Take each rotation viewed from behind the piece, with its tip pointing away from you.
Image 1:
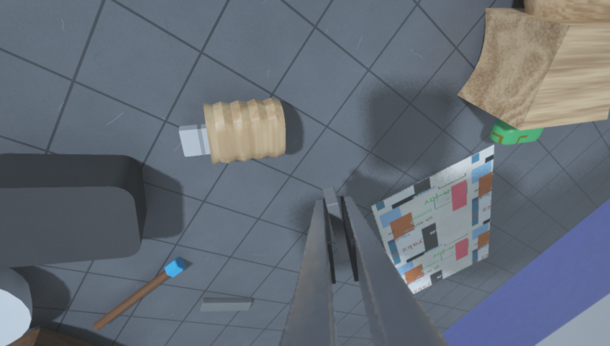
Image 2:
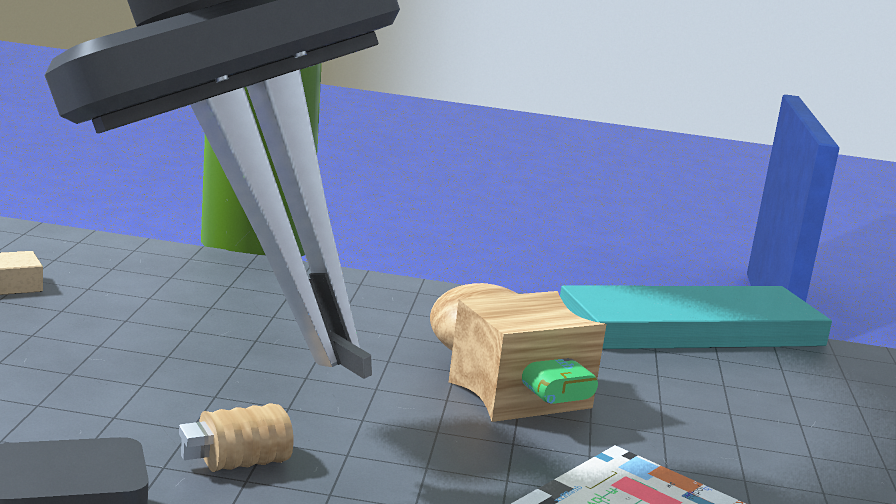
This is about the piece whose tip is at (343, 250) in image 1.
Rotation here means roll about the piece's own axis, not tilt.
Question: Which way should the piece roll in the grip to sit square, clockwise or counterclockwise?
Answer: Clockwise
